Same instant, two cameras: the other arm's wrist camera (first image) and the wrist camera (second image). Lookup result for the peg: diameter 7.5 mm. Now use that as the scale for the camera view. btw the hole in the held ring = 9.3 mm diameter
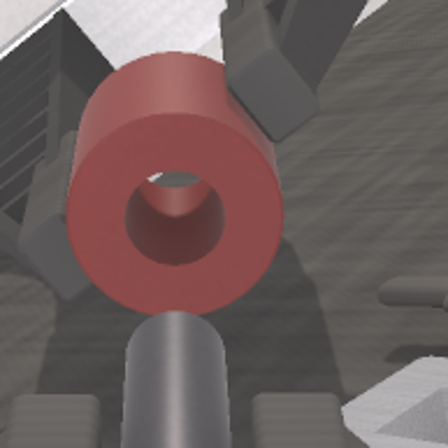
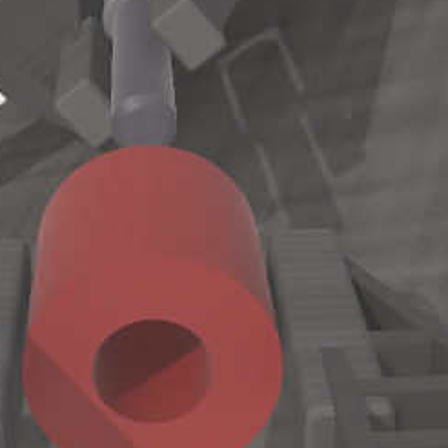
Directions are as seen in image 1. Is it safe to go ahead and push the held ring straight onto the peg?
Yes. It's lined up and straight, so push it straight on.
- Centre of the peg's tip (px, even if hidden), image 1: (175, 350)
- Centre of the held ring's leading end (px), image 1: (174, 218)
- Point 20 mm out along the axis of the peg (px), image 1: (175, 251)
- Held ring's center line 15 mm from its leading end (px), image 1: (174, 165)
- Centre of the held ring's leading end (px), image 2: (148, 245)
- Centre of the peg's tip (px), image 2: (144, 129)
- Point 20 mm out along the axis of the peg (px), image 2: (146, 207)
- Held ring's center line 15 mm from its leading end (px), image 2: (151, 330)
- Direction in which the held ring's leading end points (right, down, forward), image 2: [-0.01, -0.37, 0.93]
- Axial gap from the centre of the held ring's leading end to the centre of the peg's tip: 28 mm
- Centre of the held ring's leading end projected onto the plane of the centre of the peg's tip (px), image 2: (144, 129)
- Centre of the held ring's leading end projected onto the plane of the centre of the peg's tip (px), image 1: (175, 350)
